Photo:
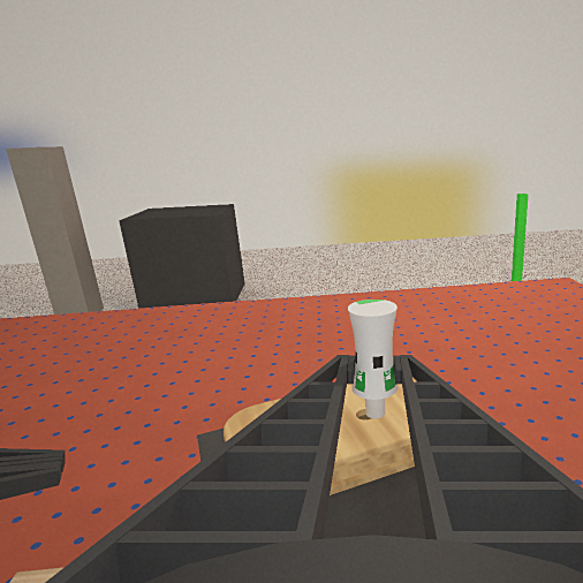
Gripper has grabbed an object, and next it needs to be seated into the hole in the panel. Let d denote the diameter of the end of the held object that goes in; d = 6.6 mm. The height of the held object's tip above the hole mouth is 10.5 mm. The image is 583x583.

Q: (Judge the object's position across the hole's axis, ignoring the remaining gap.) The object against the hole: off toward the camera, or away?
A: toward the camera
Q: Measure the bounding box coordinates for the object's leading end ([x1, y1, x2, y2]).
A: [365, 407, 385, 418]
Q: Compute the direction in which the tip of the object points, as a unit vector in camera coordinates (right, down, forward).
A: [0.03, 0.94, 0.35]
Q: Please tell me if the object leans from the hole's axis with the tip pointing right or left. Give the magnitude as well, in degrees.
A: 1° left
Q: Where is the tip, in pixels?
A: (375, 413)
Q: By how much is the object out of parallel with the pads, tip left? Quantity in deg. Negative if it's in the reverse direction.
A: -2
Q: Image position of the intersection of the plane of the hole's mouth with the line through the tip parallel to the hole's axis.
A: (376, 439)
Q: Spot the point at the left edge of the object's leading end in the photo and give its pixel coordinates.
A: (365, 413)
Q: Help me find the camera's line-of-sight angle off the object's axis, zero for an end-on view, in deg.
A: 57
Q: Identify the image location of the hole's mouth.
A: (365, 414)
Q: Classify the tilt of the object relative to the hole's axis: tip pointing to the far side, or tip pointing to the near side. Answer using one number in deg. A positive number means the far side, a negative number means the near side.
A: 0
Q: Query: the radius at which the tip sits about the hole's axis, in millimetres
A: 16.4
